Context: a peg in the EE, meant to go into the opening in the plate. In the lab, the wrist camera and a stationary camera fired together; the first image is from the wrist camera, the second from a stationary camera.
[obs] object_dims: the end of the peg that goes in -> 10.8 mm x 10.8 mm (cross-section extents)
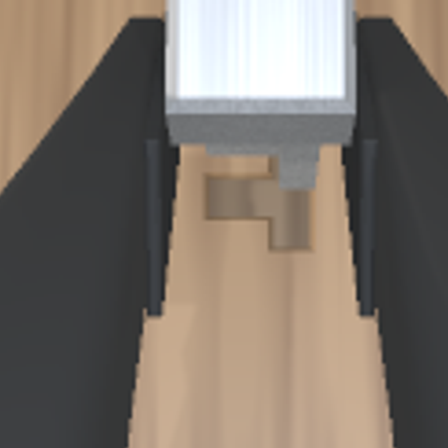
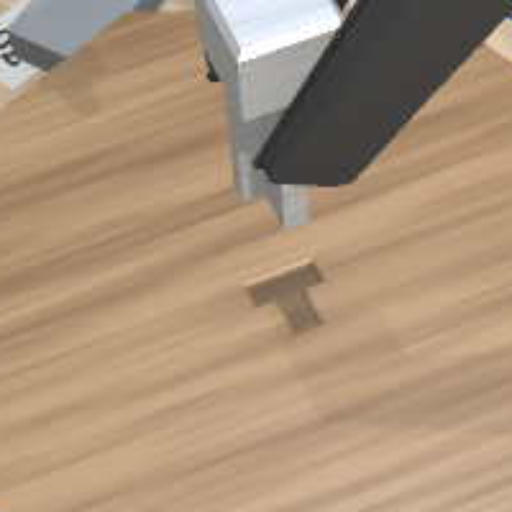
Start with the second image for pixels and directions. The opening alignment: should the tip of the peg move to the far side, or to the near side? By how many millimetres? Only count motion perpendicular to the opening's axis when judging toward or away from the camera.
0 mm

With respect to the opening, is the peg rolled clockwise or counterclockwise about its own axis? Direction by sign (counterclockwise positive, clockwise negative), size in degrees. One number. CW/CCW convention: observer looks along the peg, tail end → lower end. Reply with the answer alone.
0
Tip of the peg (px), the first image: (260, 136)
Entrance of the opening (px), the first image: (260, 196)
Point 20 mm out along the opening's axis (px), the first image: (260, 159)
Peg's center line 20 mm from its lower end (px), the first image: (260, 88)
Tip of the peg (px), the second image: (281, 199)
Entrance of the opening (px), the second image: (292, 299)
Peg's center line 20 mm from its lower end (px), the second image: (276, 112)
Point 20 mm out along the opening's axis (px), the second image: (288, 226)
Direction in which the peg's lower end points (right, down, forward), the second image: [0.00, 0.44, 0.90]
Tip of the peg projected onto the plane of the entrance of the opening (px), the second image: (287, 300)
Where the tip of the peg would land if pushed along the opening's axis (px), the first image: (260, 189)
